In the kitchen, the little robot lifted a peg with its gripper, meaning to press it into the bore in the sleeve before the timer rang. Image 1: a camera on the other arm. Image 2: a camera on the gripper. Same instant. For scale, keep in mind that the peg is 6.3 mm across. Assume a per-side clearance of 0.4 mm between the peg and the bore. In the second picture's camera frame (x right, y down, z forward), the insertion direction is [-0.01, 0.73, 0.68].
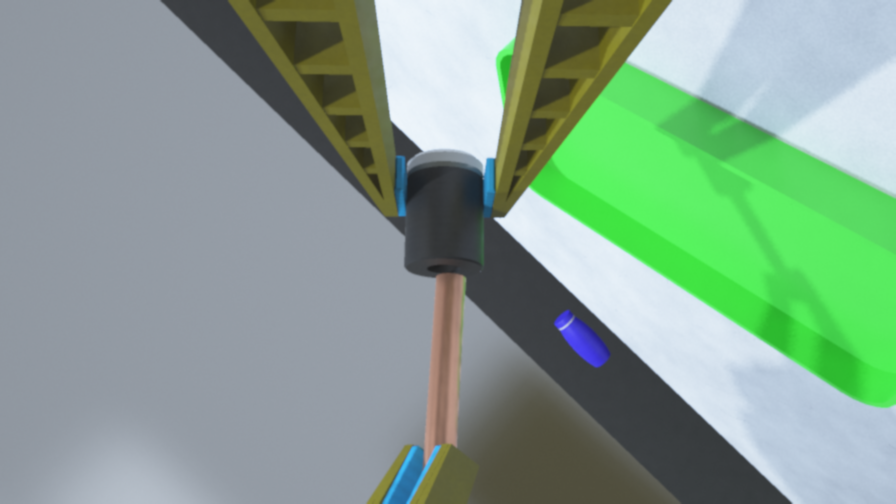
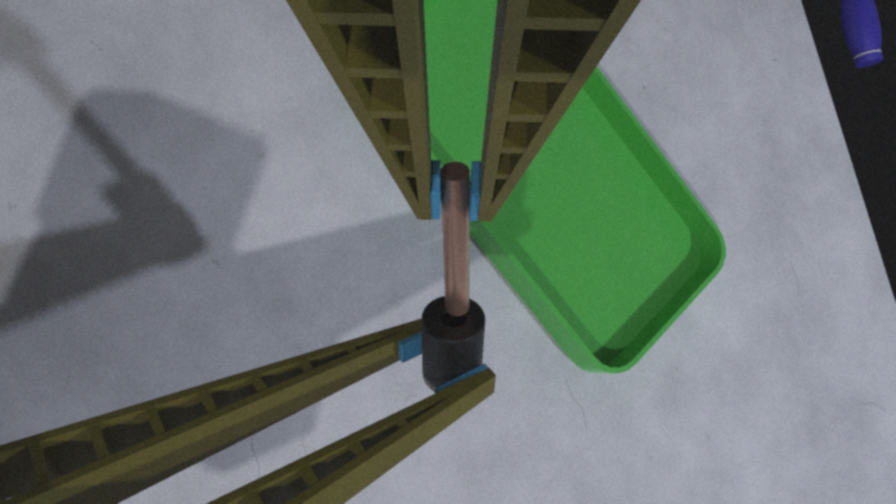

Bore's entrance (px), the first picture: (443, 269)
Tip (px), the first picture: (451, 278)
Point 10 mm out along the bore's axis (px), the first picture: (442, 316)
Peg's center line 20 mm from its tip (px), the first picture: (445, 372)
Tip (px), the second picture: (457, 306)
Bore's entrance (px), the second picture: (453, 317)
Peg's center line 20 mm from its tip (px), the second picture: (456, 253)
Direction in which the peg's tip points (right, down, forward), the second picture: [0.02, 0.68, 0.73]
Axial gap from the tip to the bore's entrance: 1 mm
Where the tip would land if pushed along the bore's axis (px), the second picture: (457, 309)
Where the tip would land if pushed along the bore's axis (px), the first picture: (451, 271)
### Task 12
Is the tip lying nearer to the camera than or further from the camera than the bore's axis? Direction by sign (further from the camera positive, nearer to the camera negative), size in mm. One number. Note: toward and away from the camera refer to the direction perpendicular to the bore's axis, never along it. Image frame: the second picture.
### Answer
+3
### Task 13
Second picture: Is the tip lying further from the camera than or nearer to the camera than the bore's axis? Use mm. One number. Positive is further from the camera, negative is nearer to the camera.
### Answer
+3
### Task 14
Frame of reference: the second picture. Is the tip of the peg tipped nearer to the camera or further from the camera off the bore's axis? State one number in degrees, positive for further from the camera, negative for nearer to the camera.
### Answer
+4
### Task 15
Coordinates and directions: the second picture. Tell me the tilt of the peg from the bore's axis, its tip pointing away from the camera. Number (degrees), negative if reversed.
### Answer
+4
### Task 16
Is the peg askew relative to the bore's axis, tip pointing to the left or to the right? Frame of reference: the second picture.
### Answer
Right
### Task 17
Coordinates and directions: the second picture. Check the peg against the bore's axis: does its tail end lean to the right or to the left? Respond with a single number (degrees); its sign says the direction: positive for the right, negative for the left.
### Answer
-2
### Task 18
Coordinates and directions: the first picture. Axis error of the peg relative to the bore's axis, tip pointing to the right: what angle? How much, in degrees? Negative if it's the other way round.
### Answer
+3
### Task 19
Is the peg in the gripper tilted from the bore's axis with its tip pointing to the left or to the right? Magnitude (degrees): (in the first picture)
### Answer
3 deg right
